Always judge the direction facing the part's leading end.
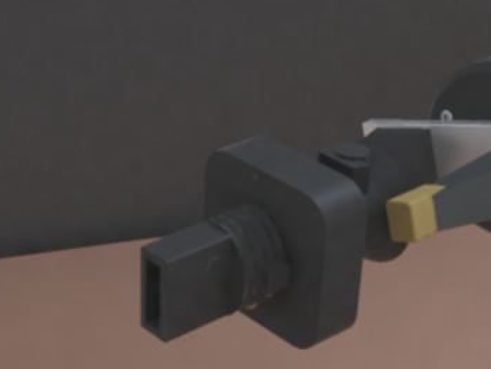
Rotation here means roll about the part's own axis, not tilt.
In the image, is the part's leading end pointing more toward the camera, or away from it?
Toward

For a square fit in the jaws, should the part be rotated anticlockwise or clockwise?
Anticlockwise
